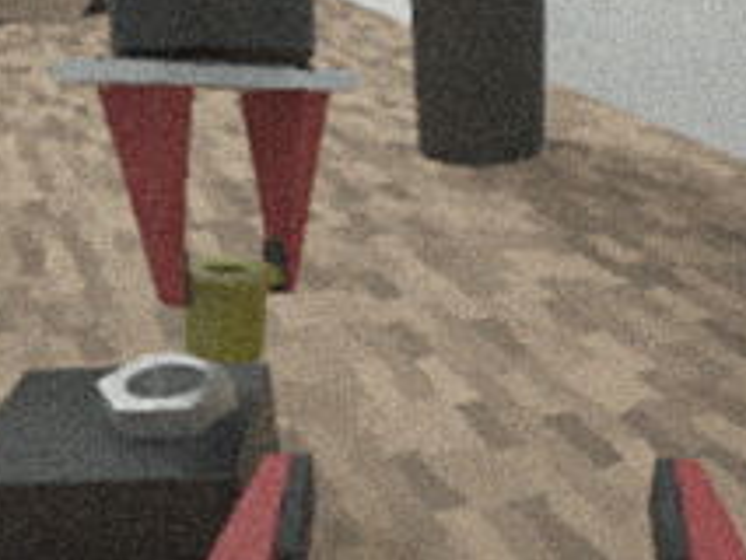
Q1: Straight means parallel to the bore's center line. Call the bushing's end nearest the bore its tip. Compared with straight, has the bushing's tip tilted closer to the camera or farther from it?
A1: Closer to the camera.
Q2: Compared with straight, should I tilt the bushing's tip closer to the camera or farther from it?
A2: Farther from the camera.
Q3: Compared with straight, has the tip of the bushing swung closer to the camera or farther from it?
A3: closer
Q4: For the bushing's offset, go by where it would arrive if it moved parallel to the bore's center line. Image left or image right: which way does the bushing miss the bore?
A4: Image right
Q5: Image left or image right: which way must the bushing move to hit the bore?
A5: Image left
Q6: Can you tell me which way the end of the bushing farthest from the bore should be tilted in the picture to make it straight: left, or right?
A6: Left
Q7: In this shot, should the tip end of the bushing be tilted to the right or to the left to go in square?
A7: It should be tilted to the right.
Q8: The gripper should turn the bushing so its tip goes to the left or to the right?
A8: So the tip goes to the right.
